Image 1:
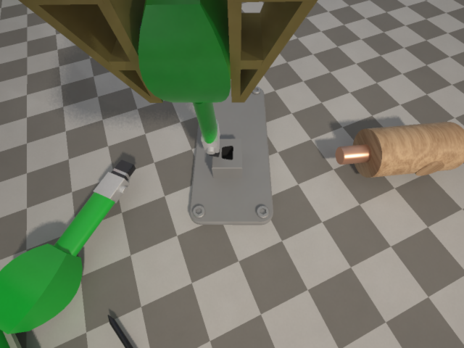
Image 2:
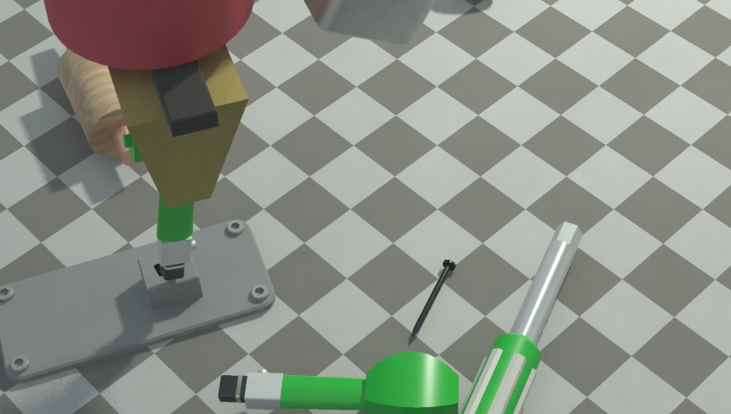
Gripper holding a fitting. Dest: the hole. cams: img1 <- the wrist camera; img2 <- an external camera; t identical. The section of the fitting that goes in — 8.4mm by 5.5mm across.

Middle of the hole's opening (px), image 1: (227, 152)
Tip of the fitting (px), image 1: (214, 149)
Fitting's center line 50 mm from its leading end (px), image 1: (198, 84)
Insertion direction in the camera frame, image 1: [0.02, 0.49, 0.87]
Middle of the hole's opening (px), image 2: (167, 267)
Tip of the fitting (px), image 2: (172, 273)
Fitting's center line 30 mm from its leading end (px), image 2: (175, 214)
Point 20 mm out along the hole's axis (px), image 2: (158, 231)
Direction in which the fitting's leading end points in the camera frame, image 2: [-0.14, 0.69, 0.71]
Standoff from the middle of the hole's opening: 4.0 mm
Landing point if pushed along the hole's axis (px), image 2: (174, 280)
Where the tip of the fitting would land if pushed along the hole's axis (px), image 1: (214, 154)
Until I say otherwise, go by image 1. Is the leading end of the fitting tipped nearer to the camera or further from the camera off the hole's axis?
Further
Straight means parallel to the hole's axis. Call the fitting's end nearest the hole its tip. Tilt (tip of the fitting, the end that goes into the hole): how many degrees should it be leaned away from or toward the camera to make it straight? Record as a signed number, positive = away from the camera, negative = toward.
-10°
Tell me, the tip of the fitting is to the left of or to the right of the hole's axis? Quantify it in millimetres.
Left, 6.6 mm
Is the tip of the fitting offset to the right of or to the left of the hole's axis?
Left
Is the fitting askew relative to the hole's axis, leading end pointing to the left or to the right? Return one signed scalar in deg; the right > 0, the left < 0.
1
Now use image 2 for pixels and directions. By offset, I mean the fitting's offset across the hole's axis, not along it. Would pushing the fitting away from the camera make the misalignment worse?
No
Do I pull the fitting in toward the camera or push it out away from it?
Push it out away from the camera, 6.5 mm.
